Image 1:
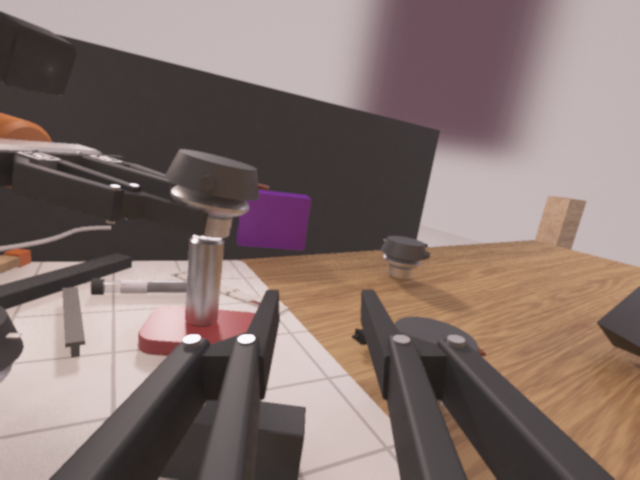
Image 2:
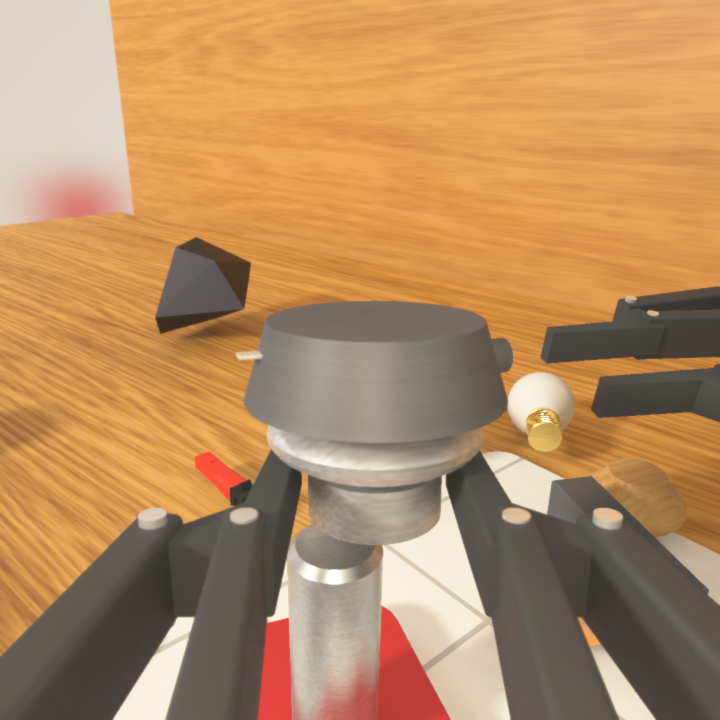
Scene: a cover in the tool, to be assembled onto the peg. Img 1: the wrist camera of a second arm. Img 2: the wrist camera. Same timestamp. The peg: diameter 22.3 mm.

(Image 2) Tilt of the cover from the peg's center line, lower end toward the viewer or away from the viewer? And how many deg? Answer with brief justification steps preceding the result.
Lower end at (374, 510)
30 mm back along its center line: (375, 385)
If it were straight, that would be at (377, 391)
The difference has a component of 7.2 px away from the viewer
At about 1.92 px/mm, that's 7.2 / 1.92 = 3.8 mm
Its rear end leans asin(3.8 / 30) = 7° that way, so its lower end points toward the viewer
So: 7° toward
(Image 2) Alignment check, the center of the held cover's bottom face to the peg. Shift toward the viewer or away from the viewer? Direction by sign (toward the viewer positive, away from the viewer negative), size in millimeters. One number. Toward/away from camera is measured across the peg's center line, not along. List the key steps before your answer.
Image 2: lower end at (374, 510), peg at (335, 543)
Image 1: lower end at (205, 230), peg at (207, 237)
Let g be the gap along the axis, d the offset away from image 2's camera, and s the offset to the right in image 2
s ≈ 8.9 mm
In image 2 it looks 7.0 mm out along the axis: 0.79 g + 0.61 d - 0.02 s = 7.0
In image 1 it looks -1.7 mm across the axis (right is positive): 0.89 d - 0.46 s = -1.7
Solving: g = 7.0 mm, d = 2.7 mm
So: 2.7
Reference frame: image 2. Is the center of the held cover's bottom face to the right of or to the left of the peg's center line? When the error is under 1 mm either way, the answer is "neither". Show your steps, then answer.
Lower end at (374, 510), peg at (335, 543)
Gap along the axis ≈ 7.1 mm
Pushed straight on, it lands at (373, 536)
Its miss has a component of 38.5 px to the right
Scale that way ≈ 4.31 px/mm
Offset = 38.5 / 4.31 = 8.9 mm
So: Right
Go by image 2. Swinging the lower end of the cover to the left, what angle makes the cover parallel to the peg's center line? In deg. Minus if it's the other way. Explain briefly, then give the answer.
Lower end at (374, 510)
30 mm back along its center line: (375, 385)
If it were straight, that would be at (377, 391)
The difference has a component of 2.1 px to the left
At about 4.65 px/mm, that's 2.1 / 4.65 = 0.5 mm
Its rear end leans asin(0.5 / 30) = 1° that way, so its lower end points to the right
So: 1
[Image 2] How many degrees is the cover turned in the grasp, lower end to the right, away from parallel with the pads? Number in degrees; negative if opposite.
0
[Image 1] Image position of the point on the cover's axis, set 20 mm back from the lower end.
(211, 199)
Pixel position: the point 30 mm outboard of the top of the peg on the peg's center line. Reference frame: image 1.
(210, 192)
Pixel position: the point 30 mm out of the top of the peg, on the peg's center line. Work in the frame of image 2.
(335, 426)
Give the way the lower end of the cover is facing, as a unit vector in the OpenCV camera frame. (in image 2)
[0.00, 0.97, 0.25]
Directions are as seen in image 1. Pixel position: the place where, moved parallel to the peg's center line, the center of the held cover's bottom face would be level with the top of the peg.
(204, 240)
